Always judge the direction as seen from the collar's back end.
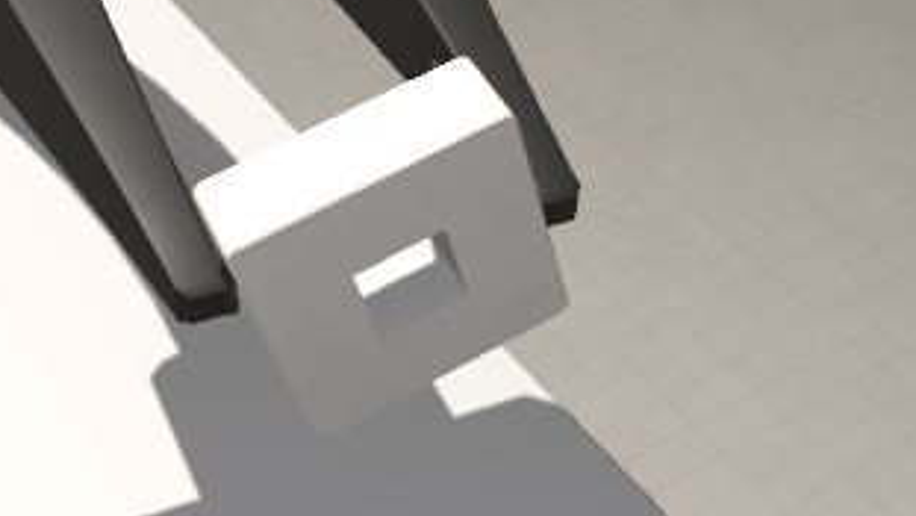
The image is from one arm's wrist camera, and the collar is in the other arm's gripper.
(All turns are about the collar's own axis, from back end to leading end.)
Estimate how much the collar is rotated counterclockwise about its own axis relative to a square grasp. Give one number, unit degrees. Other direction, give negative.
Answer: -16.7
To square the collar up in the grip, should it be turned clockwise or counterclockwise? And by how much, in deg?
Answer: counterclockwise, 16.7°
